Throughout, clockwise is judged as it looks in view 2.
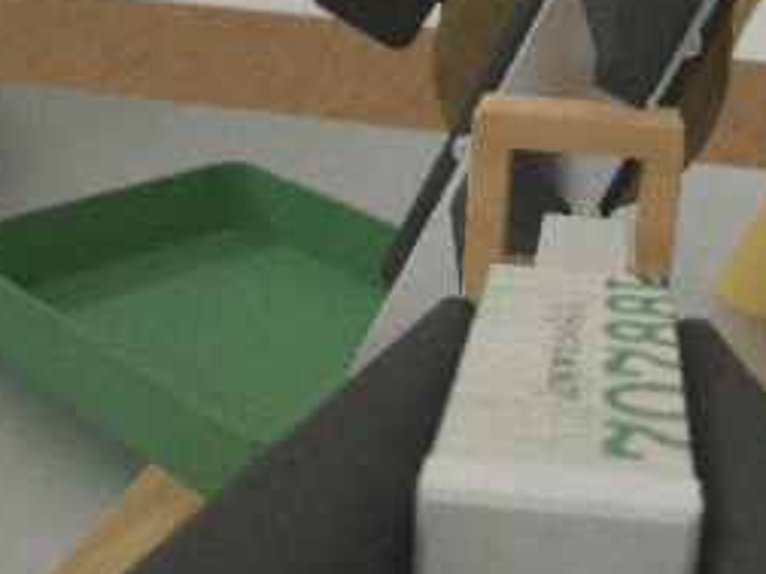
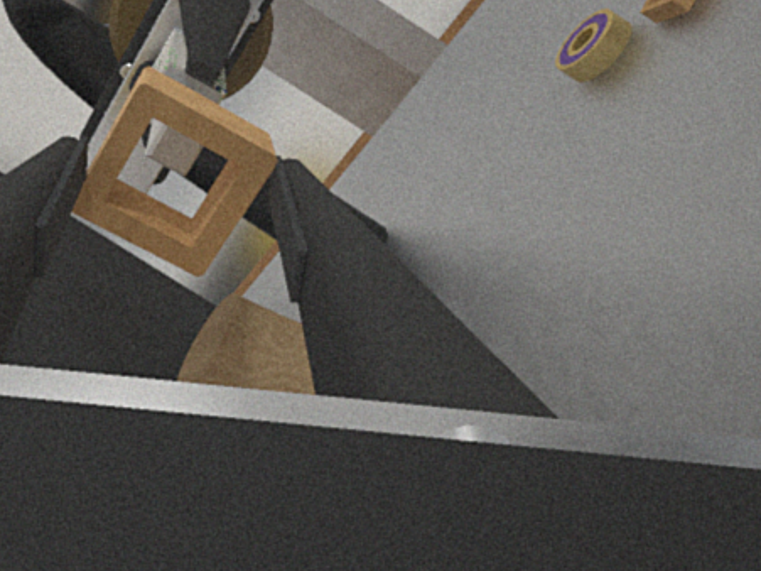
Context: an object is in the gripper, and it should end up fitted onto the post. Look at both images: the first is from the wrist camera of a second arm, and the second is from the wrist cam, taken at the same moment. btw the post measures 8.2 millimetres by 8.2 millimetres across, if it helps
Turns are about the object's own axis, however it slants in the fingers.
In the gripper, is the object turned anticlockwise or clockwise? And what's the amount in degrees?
Clockwise, 24°
